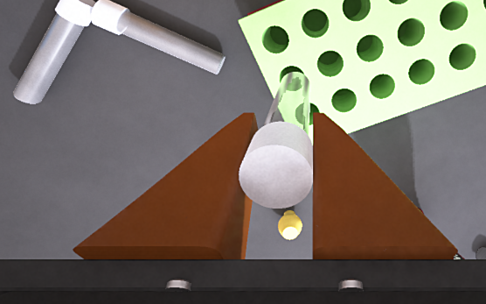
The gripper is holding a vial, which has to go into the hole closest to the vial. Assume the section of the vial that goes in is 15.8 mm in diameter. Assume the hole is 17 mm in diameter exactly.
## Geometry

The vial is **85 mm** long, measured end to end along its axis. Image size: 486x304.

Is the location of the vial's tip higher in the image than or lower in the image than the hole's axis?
higher

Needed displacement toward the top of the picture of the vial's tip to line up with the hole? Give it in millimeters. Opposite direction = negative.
-5.9
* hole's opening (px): [292, 78]
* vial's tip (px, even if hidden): [295, 86]
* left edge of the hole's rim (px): [279, 78]
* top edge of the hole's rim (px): [291, 65]
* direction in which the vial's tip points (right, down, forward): [0.00, -0.36, 0.93]
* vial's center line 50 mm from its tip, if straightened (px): [287, 123]
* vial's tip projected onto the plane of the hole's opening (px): [299, 69]
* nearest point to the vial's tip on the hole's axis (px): [287, 97]
